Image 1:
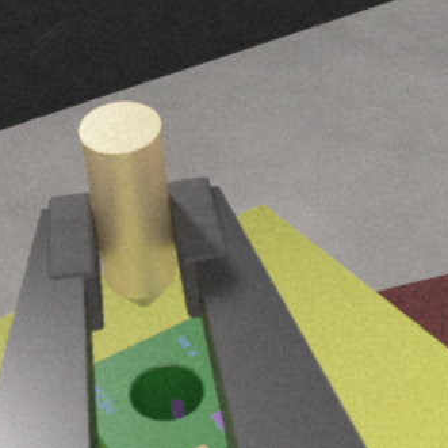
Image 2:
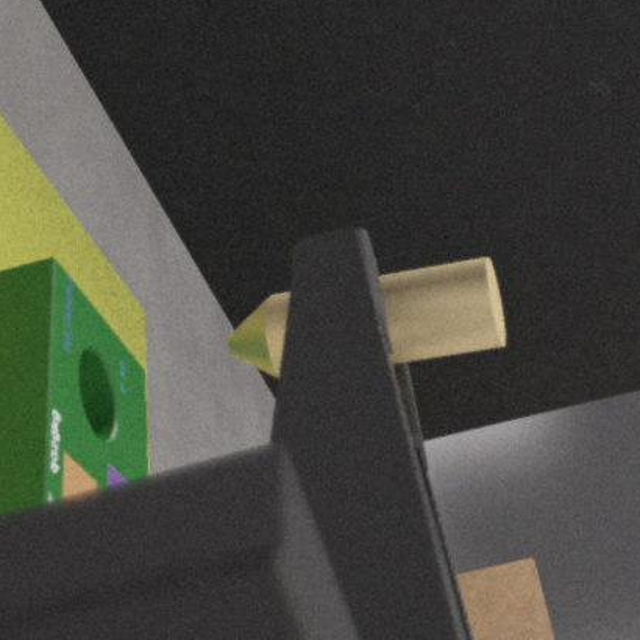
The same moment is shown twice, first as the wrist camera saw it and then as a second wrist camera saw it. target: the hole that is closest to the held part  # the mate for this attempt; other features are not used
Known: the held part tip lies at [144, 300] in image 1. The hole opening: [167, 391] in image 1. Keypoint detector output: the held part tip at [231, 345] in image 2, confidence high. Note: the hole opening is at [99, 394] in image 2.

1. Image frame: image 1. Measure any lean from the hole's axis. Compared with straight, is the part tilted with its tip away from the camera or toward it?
It's tilted with its tip away from the camera.
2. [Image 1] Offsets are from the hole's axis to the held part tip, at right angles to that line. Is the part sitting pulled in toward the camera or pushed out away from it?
Pushed out away from the camera, 1 mm.
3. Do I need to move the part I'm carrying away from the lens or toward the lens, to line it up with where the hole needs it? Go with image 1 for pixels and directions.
I need to move it toward the lens.
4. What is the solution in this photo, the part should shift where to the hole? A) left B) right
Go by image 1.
B
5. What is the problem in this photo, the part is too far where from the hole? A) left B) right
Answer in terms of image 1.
A
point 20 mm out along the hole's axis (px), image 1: [156, 310]
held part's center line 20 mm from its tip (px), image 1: [133, 220]
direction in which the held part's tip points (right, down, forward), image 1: [0.11, 0.79, 0.60]
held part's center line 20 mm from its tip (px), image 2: [359, 324]
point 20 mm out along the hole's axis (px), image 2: [224, 363]
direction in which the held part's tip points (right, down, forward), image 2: [-0.96, 0.19, 0.22]
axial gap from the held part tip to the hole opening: 22 mm
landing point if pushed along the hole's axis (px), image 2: [95, 379]
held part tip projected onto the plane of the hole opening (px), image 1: [155, 388]
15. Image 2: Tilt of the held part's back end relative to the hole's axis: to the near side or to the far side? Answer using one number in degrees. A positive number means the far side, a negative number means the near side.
-7.1
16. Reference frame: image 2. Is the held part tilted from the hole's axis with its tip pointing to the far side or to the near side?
far side
